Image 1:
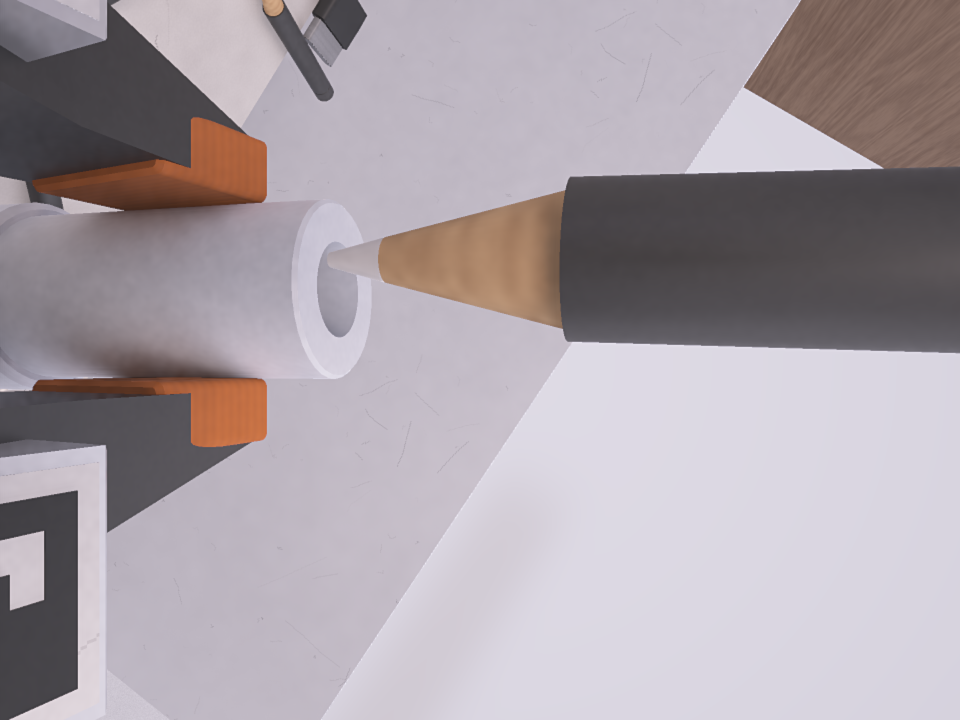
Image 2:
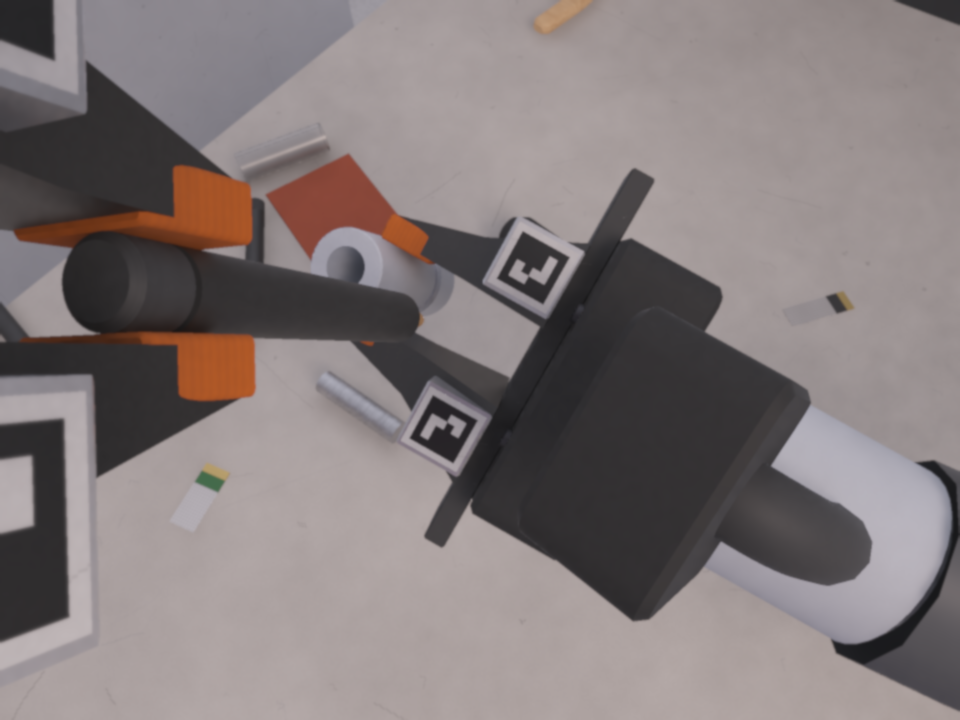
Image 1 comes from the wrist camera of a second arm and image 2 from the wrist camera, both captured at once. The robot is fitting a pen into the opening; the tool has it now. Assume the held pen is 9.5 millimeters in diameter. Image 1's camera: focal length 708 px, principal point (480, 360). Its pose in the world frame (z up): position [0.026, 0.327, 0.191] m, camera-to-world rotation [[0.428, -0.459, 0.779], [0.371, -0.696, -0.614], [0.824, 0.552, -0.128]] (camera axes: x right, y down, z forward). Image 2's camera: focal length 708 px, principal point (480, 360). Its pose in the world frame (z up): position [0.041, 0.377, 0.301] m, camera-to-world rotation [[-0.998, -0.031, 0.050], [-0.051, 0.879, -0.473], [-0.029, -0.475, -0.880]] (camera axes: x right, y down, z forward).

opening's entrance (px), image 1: (338, 289)
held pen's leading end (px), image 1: (330, 259)
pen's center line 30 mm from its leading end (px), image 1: (844, 261)
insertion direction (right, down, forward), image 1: [-0.97, 0.00, 0.24]
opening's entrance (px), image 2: (345, 267)
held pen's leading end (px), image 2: (423, 320)
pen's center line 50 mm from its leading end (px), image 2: (304, 306)
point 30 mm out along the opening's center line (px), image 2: (274, 254)
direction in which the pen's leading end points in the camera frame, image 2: [0.26, -0.01, 0.96]
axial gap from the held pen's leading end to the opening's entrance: 12.2 mm
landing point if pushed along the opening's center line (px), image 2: (442, 321)
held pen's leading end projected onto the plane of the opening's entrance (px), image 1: (165, 265)
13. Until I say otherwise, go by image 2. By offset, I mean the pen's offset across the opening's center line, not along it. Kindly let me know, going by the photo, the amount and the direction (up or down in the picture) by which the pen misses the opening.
Down, 9.7 mm
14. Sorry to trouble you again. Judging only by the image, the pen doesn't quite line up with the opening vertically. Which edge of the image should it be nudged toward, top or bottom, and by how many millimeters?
Top, 9.7 mm
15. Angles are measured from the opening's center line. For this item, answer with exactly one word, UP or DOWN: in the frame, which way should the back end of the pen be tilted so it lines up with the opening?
DOWN
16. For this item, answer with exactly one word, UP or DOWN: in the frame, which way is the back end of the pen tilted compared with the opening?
UP
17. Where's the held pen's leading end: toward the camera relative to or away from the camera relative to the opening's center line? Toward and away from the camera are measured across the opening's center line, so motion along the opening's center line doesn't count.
toward
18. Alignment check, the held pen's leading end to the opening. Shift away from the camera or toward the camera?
away
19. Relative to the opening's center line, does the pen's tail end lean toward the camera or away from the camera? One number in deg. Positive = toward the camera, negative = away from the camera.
0.9
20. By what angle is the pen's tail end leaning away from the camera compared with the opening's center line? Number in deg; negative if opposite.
-0.9
